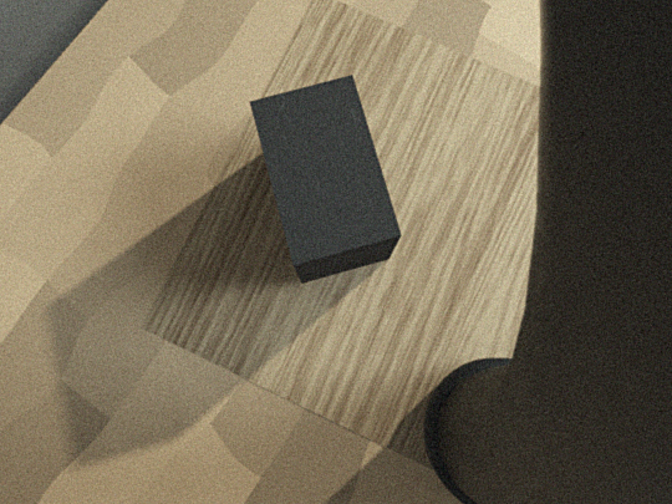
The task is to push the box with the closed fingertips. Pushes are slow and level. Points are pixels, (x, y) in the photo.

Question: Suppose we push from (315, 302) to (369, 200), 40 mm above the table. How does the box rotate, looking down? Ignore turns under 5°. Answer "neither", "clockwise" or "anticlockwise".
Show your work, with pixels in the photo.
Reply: In the photo, it goes mostly up.
The center of mass is at (325, 187).
The push's line passes right of the center of mass.
Pushing up, right of the center of mass, turns it counterclockwise.
Answer: anticlockwise
